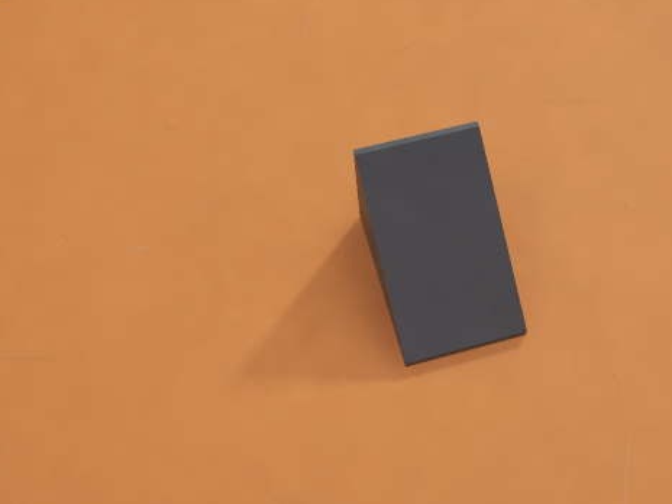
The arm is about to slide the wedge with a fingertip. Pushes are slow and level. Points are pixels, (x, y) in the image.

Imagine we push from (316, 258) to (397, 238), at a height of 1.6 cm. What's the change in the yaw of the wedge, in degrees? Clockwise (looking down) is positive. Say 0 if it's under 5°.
0
